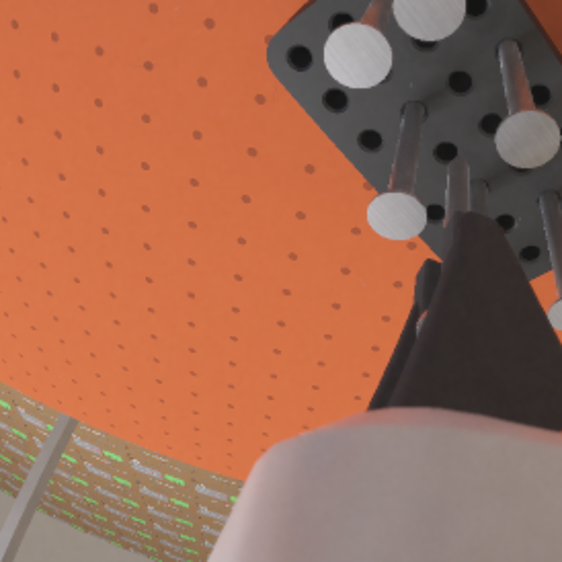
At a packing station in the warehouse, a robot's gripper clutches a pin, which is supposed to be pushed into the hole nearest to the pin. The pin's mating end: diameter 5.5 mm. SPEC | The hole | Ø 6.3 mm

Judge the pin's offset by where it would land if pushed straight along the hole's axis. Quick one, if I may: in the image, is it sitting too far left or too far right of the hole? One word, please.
right
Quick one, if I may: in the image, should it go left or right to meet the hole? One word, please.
left
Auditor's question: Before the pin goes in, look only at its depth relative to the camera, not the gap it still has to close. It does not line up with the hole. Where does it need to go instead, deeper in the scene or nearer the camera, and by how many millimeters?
Deeper in the scene, 2.1 mm
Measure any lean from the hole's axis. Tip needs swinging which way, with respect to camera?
Toward the camera.
